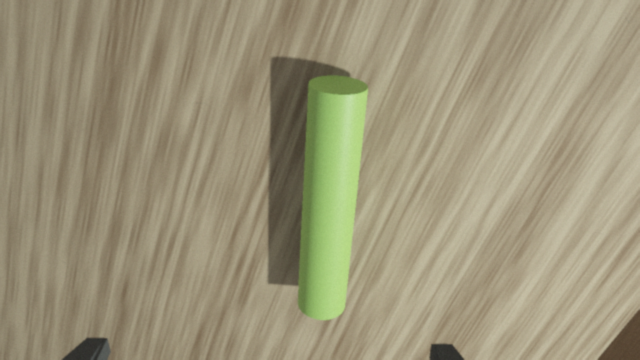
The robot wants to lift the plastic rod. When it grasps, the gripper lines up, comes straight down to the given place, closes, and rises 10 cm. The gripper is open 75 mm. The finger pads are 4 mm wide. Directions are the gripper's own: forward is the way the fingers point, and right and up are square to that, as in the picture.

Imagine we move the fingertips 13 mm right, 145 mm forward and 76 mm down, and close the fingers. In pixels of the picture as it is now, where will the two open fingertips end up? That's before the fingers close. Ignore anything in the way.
(254, 246) and (393, 248)

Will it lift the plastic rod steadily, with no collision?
Yes

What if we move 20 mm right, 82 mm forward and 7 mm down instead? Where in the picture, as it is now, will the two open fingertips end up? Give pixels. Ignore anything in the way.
(245, 196) and (445, 199)

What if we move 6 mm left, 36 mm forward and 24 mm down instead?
(144, 314) and (382, 318)
